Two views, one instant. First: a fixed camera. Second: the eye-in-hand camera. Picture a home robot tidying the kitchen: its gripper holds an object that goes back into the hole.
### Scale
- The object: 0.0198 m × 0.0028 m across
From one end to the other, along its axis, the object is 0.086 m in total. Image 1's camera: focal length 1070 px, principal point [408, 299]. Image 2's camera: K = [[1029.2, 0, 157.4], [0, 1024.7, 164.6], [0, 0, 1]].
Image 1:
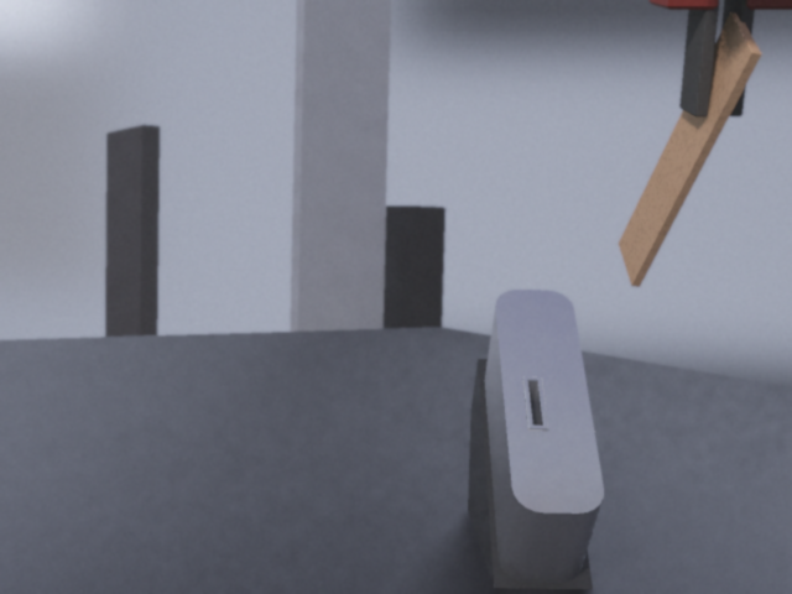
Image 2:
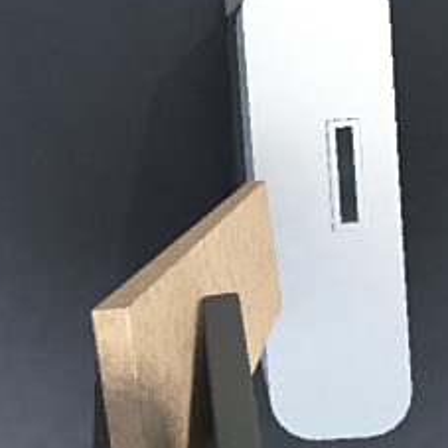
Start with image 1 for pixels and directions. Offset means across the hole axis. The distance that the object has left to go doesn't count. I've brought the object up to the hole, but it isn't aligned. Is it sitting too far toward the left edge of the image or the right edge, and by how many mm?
The right edge, 19.9 mm
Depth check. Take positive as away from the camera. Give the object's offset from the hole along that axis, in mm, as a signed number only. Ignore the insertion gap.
+9.8
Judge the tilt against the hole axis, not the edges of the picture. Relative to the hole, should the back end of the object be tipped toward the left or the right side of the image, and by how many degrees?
Toward the left side, 10 degrees
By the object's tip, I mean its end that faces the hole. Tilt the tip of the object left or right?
Right
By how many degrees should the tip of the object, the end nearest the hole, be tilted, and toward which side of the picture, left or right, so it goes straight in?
10° to the right
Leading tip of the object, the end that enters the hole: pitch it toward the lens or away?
Away
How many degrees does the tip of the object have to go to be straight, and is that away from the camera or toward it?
4°, away from the camera
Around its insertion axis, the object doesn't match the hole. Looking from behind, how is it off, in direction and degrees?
Counter-clockwise by 4°
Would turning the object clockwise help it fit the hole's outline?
Yes.
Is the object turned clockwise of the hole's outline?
No.
